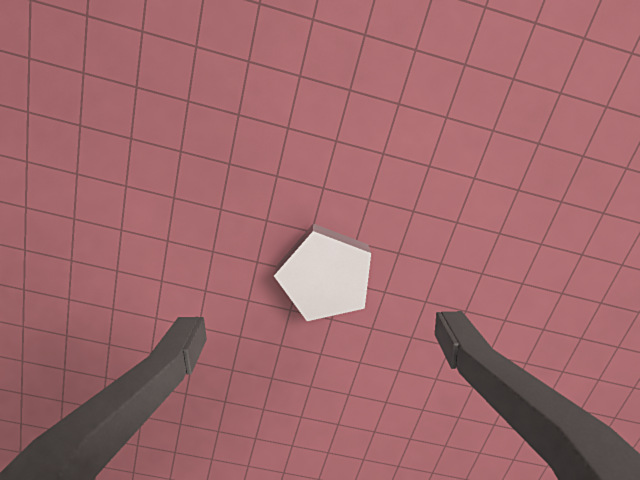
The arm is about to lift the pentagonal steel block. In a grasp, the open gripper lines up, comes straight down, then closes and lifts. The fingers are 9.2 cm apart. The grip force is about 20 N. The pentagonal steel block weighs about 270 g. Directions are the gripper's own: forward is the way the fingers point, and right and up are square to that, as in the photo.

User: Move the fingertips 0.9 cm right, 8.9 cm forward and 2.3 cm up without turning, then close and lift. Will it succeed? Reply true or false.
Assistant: false

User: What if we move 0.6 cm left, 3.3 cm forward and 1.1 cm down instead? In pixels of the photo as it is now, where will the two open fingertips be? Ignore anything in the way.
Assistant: (213, 310) and (402, 306)

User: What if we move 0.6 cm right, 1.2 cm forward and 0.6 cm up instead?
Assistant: (225, 300) and (442, 296)

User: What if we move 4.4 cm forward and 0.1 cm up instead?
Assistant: (227, 278) and (411, 275)

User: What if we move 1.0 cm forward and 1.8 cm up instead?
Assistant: (206, 275) and (431, 271)

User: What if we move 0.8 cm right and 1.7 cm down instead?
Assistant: (230, 363) and (452, 358)

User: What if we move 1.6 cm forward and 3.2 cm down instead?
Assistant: (221, 368) and (420, 364)

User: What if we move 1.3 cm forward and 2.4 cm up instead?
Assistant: (207, 261) and (430, 256)
